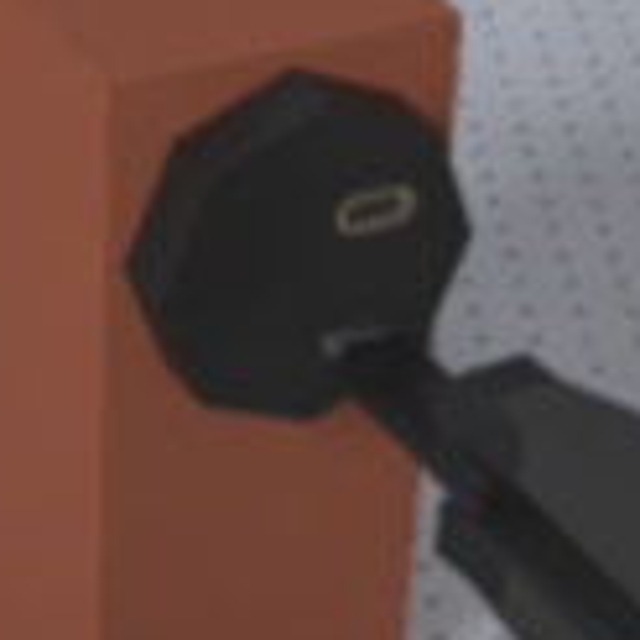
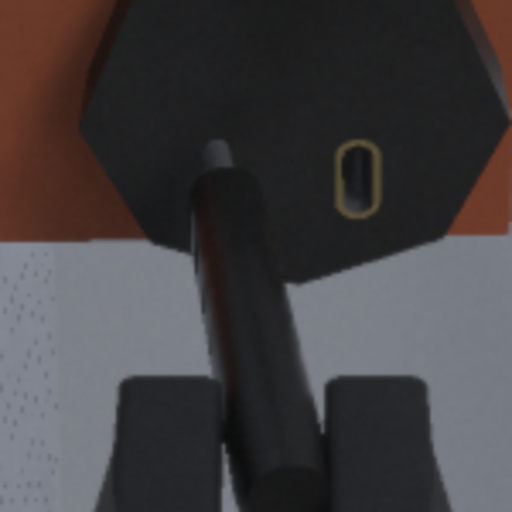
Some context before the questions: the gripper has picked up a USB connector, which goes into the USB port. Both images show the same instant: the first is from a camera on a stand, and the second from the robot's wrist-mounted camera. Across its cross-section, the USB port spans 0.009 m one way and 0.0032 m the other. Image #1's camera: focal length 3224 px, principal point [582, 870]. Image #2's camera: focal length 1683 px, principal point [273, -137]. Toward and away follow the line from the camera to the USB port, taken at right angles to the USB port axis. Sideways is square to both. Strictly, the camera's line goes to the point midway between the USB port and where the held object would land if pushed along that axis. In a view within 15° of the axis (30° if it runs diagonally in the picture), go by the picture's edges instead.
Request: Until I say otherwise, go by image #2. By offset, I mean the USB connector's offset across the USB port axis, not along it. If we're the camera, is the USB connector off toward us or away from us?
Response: toward us
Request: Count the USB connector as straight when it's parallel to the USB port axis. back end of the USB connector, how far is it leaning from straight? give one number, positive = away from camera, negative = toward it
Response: -7.9°
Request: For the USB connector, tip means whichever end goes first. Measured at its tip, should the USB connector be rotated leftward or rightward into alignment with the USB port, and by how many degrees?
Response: Rightward, 8.5°
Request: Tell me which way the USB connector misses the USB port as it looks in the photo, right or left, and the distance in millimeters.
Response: Left, 14.1 millimeters
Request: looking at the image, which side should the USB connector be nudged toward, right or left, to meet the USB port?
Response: right
